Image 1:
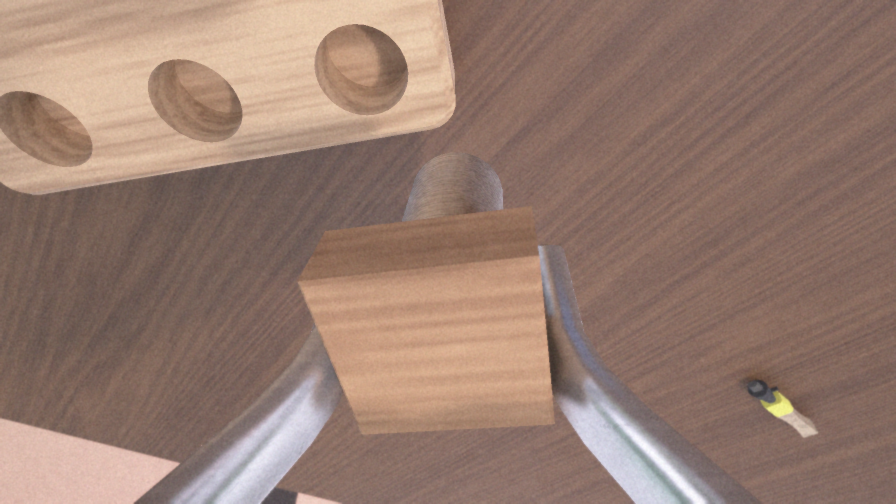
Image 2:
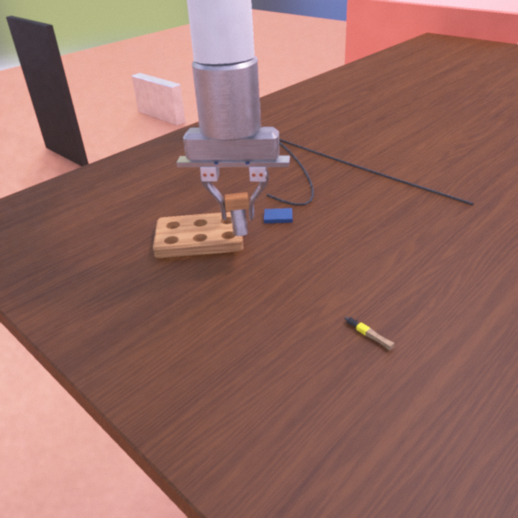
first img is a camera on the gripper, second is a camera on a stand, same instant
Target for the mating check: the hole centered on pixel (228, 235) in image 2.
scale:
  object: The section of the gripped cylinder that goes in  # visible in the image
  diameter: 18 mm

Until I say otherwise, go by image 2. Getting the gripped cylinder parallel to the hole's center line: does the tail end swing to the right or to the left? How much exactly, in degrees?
Right, 2°

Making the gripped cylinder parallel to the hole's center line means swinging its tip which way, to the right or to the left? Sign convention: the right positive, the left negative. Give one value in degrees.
-2
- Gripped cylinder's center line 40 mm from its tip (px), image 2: x=236, y=201
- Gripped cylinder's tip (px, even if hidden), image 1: x=457, y=192
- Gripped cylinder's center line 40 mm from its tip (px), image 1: x=440, y=326

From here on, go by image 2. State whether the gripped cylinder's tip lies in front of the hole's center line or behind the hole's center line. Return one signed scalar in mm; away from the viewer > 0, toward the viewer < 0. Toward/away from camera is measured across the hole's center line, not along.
-21.7
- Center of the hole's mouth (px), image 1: x=361, y=72

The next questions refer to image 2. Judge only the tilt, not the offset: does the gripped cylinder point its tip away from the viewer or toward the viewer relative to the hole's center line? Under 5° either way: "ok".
Toward

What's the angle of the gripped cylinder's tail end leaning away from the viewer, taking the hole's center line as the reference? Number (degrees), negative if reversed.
12
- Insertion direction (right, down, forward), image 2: [0.05, 0.81, 0.58]
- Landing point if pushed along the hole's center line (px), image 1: x=456, y=154
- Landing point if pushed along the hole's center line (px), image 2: x=241, y=243
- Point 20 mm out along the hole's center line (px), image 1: x=346, y=124
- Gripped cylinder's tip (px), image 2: x=240, y=233

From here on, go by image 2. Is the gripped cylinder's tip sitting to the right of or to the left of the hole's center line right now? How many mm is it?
Right, 14.9 mm

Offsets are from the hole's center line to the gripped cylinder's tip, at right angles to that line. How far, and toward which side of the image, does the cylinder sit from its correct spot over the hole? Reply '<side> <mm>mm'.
right 14.9mm
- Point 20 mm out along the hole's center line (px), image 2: x=227, y=221

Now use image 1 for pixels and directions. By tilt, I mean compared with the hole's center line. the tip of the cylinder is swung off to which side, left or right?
right

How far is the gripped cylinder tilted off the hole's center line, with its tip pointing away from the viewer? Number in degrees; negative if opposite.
10

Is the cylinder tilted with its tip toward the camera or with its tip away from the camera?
It's tilted 10° with its tip away from the camera.
